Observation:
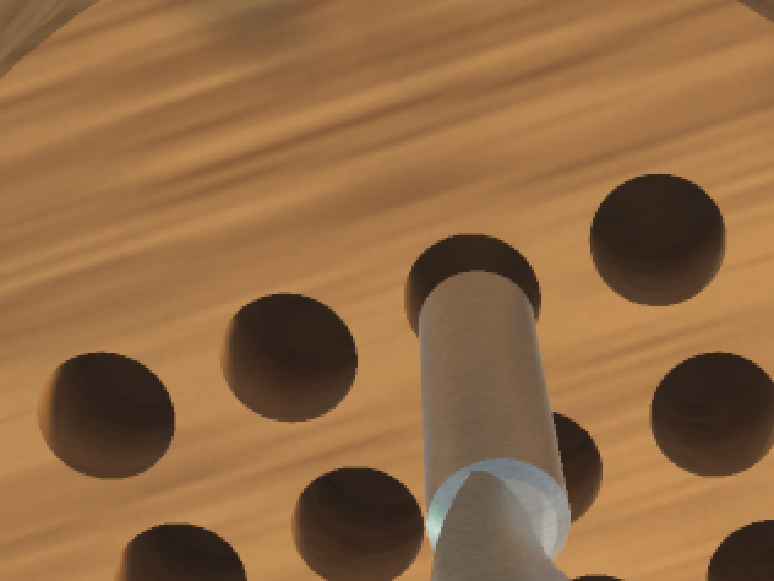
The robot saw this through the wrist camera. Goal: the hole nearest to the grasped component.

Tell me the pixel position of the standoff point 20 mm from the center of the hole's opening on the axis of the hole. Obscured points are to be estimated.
(458, 363)
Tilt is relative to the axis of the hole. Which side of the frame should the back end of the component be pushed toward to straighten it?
Left
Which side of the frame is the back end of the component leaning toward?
Right
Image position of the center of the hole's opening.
(472, 299)
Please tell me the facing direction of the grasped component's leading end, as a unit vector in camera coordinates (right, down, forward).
[-0.15, -0.40, 0.90]
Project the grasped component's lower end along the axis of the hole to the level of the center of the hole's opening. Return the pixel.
(485, 274)
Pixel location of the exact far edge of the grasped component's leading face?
(467, 361)
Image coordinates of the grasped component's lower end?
(476, 320)
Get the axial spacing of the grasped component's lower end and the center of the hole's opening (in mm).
15.2
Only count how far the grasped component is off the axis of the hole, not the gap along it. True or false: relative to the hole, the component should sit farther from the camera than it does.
True
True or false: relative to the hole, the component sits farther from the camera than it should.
False
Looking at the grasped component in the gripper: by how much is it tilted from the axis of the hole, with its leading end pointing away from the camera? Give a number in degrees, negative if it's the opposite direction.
-4
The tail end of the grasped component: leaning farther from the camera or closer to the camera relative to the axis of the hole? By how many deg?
4° farther
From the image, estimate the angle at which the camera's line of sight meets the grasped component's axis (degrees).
23
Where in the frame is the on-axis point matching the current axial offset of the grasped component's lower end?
(462, 347)
